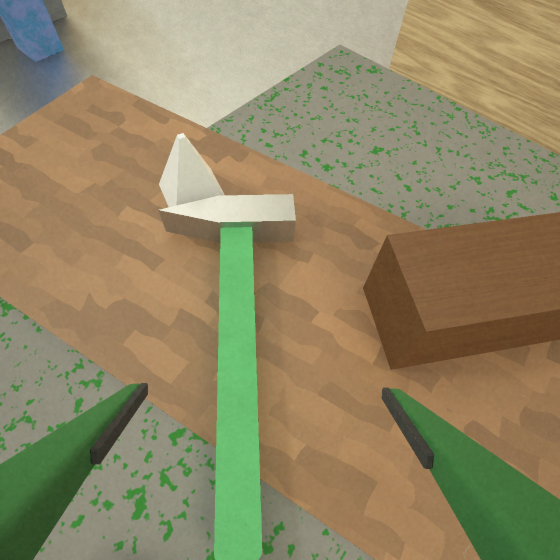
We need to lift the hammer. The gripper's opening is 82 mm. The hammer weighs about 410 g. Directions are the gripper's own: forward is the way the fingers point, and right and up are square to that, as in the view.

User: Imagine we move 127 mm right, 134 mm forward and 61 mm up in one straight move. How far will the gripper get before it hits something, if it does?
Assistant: About 114 mm

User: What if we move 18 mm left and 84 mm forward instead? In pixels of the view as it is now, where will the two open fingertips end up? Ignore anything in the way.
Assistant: (161, 321) and (307, 324)

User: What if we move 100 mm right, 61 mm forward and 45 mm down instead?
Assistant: (375, 420) and (526, 422)

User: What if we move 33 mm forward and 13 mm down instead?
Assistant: (172, 382) and (358, 386)

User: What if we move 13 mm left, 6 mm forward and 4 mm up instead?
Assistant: (116, 369) and (342, 373)

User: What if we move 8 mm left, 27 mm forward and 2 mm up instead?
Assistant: (148, 355) and (344, 359)

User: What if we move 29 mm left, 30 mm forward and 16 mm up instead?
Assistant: (99, 319) and (295, 323)
